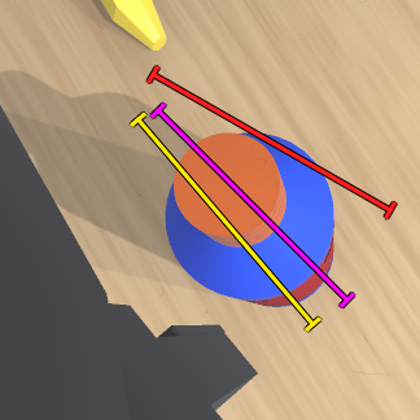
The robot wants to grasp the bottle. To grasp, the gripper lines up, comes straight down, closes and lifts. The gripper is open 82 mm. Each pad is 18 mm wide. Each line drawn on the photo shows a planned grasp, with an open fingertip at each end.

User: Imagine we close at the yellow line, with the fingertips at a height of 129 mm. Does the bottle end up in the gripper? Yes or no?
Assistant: Yes
